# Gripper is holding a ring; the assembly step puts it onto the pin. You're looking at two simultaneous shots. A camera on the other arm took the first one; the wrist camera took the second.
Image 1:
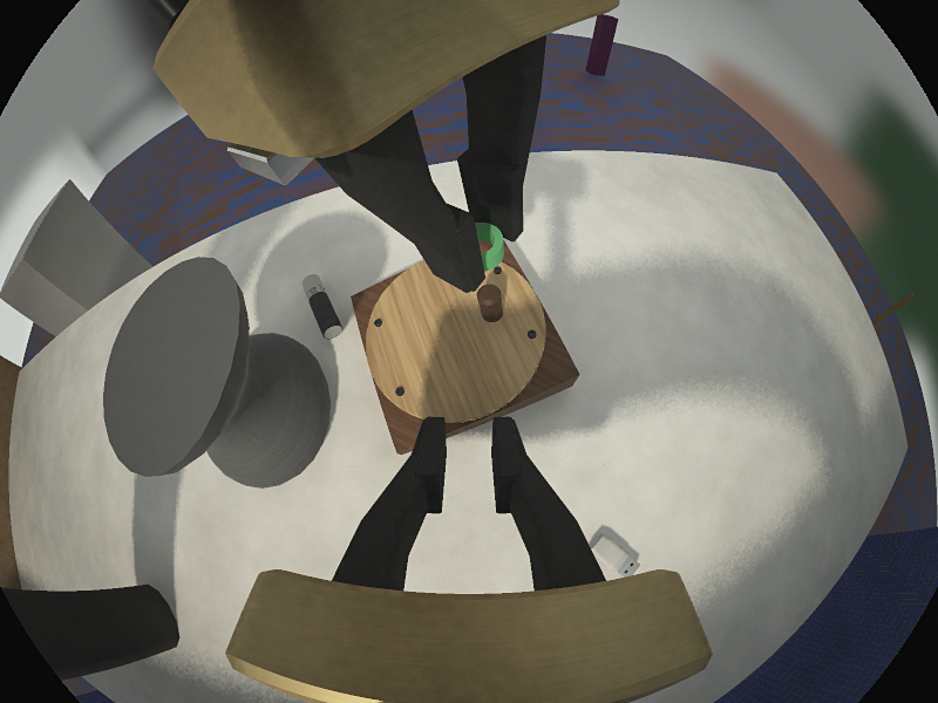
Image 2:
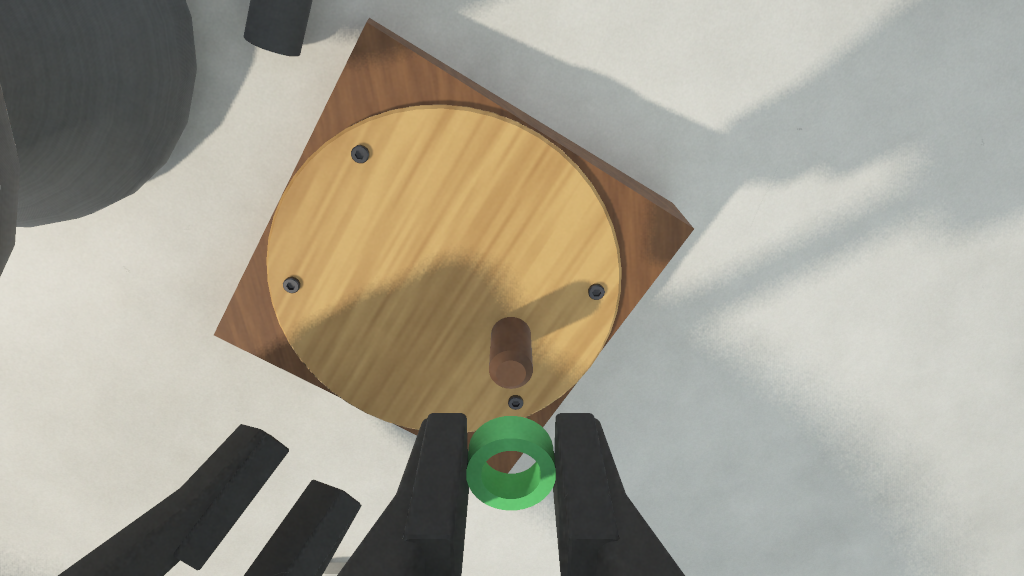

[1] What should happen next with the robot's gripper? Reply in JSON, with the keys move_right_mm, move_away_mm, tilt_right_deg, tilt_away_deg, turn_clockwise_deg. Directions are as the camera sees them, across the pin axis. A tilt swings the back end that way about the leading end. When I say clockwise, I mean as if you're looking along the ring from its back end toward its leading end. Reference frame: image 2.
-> {"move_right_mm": 0.0, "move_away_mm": 0.0, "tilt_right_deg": 0, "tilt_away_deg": 0, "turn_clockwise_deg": 0}
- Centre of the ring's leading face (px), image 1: (480, 253)
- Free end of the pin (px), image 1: (488, 292)
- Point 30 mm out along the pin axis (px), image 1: (481, 257)
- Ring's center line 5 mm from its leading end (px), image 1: (479, 245)
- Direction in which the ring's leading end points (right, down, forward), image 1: [0.14, 0.33, 0.93]
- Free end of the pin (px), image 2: (510, 373)
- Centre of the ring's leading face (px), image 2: (510, 450)
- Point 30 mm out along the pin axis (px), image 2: (510, 442)
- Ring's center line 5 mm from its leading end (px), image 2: (511, 465)
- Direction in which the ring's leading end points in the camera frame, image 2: [0.00, -0.39, 0.92]
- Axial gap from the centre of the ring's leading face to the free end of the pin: 33.1 mm
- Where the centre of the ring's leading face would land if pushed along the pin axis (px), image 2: (510, 373)
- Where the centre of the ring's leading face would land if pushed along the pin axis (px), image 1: (488, 292)
